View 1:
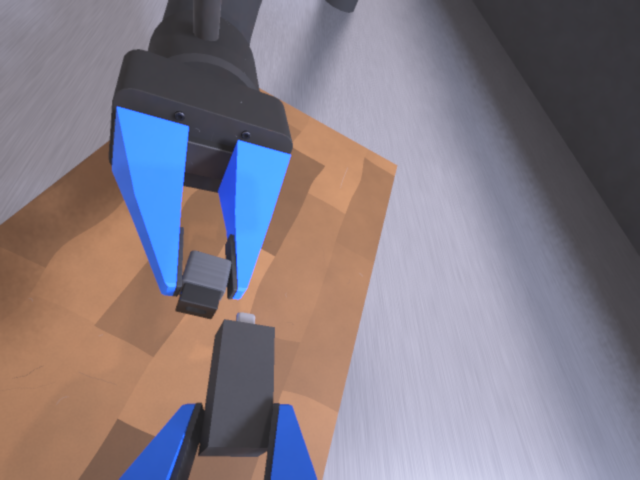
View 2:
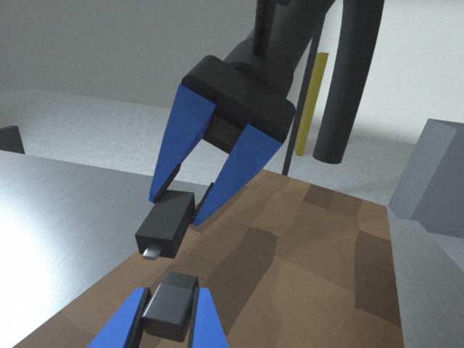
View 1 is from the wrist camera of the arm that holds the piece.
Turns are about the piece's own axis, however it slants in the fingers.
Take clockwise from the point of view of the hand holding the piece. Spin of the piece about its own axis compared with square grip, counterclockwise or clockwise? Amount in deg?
Clockwise, 26°
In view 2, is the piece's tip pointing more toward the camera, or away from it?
Toward
